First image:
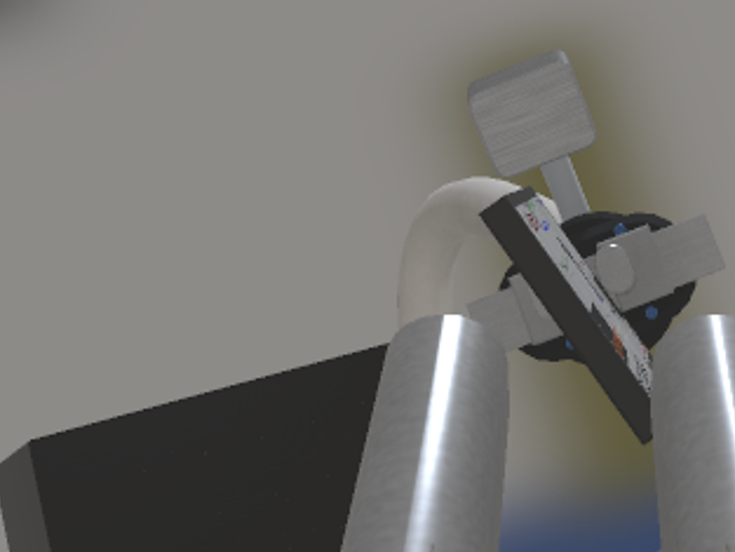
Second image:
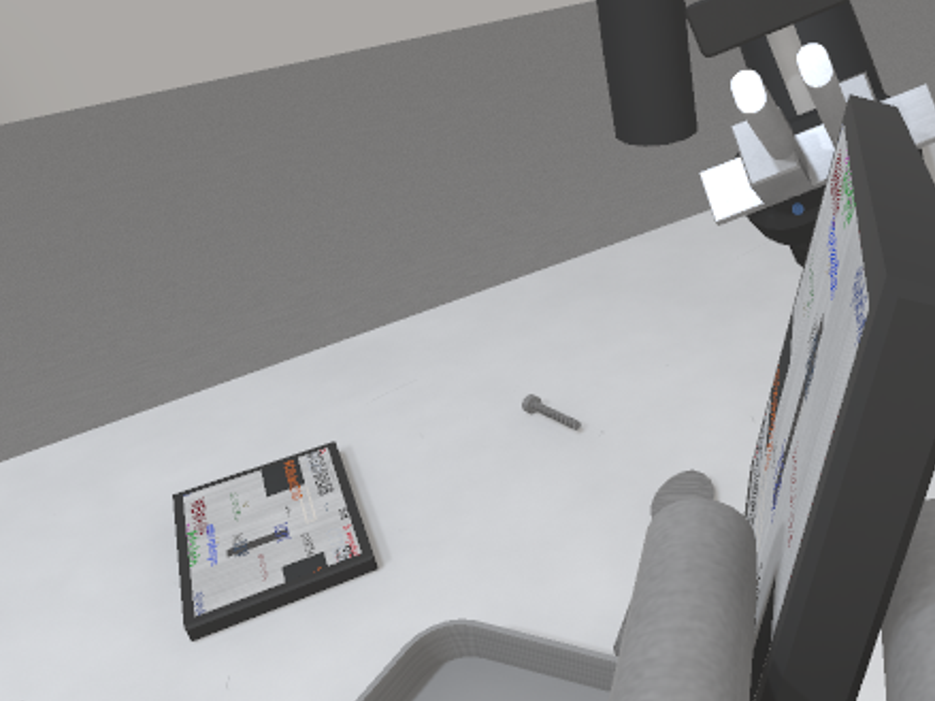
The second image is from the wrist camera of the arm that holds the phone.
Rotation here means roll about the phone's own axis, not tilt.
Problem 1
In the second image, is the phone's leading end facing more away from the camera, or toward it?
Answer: away

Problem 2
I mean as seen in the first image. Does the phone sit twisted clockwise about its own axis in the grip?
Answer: no

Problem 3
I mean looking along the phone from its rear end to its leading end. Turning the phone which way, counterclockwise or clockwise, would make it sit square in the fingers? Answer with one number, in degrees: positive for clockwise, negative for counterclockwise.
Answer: -14.5
